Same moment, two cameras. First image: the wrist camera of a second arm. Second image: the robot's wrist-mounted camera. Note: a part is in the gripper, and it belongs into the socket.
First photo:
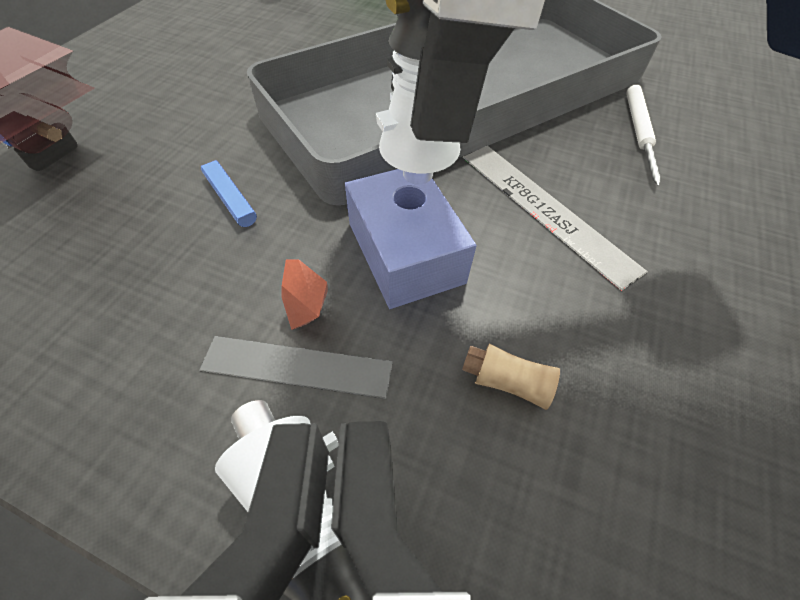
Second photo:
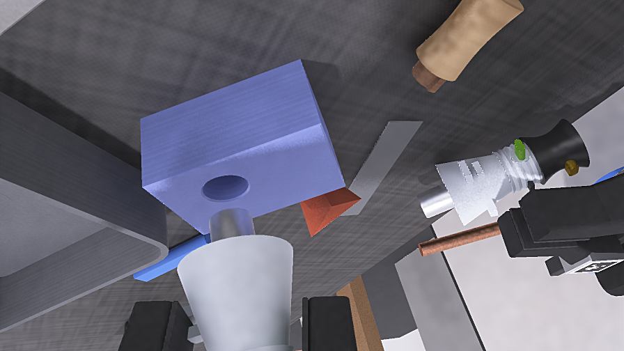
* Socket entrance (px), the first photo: (409, 196)
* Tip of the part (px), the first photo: (417, 174)
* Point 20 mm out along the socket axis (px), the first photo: (411, 158)
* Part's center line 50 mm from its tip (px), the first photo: (426, 47)
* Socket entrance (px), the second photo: (226, 189)
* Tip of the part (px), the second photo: (230, 218)
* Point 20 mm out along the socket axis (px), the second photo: (234, 248)
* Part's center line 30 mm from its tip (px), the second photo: (246, 322)
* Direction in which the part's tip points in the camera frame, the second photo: [-0.23, -0.82, 0.53]
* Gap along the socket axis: 11.9 mm
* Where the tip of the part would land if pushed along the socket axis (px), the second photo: (225, 184)
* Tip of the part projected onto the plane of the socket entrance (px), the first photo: (416, 196)
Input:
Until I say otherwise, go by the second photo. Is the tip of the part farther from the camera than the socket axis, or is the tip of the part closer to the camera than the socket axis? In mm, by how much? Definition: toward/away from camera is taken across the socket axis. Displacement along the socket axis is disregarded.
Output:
Closer, 2.9 mm
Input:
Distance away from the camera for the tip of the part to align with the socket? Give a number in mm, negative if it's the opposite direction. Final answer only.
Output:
2.9
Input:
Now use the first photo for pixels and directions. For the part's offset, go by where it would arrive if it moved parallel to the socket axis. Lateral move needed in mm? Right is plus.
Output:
-2.9 mm
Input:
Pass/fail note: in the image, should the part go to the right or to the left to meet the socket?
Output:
To the left
